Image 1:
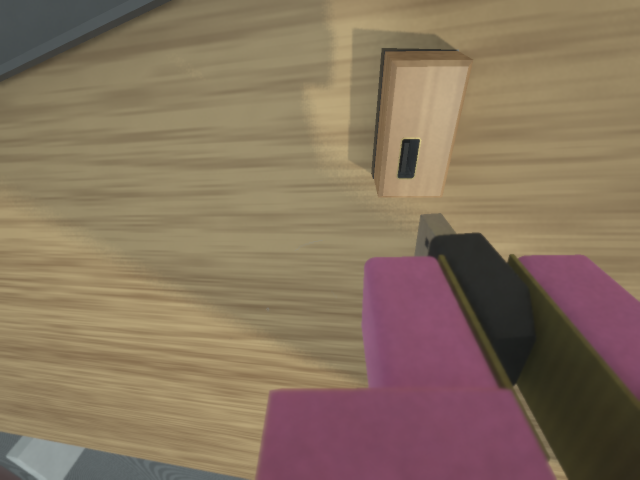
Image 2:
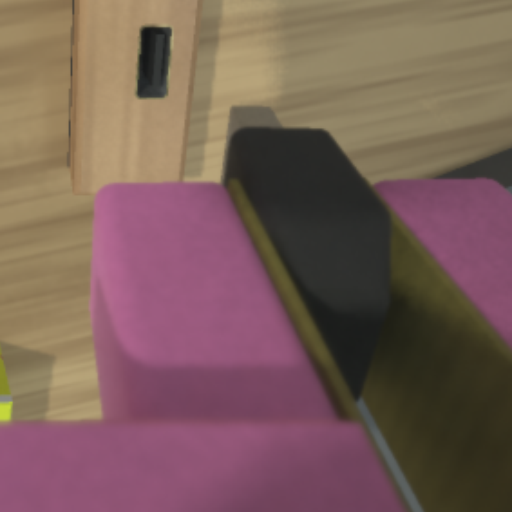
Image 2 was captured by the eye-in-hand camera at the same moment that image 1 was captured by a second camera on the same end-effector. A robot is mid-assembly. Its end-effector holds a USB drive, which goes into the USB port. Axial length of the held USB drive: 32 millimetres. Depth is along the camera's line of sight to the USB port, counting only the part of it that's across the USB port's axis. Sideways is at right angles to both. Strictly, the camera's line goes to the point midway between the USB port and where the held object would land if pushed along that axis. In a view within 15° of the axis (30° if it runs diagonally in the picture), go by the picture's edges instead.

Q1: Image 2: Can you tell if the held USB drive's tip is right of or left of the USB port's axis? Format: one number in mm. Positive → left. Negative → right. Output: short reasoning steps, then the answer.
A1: Tip at (243, 152), USB port at (153, 62)
Gap along the axis ≈ 40.2 mm
Pushed straight in, it lands at (173, 62)
Its miss has a component of 19.5 px right
Scale that way ≈ 5.71 px/mm
Offset = 19.5 / 5.71 = 3.4 mm
=> -3.4
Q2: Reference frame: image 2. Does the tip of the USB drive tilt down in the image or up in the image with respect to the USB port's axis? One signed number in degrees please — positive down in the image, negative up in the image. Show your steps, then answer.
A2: Tip at (243, 152)
30 mm back along its center line: (321, 326)
If it were straight, that would be at (365, 308)
The difference has a component of 20.8 px down in the image
At about 11.05 px/mm, that's 20.8 / 11.05 = 1.9 mm
Its rear end leans asin(1.9 / 30) = 4° that way, so its tip points up in the image
=> -4
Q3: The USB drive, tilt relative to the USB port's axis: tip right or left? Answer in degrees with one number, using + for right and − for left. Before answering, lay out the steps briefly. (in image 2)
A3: Tip at (243, 152)
30 mm back along its center line: (321, 326)
If it were straight, that would be at (365, 308)
The difference has a component of 37.8 px left
At about 13.25 px/mm, that's 37.8 / 13.25 = 2.9 mm
Its rear end leans asin(2.9 / 30) = 6° that way, so its tip points right
=> +6
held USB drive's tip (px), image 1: (426, 237)
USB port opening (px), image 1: (408, 159)
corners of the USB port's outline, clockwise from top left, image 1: (402, 138), (420, 138), (413, 178), (397, 178)
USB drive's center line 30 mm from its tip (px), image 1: (495, 350)
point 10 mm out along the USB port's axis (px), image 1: (414, 173)
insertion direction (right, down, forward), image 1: [0.01, -0.61, 0.79]
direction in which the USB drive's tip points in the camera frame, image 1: [-0.08, -0.55, 0.83]
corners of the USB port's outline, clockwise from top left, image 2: (141, 26), (172, 26), (165, 97), (136, 97)
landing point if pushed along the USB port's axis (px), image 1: (397, 159)
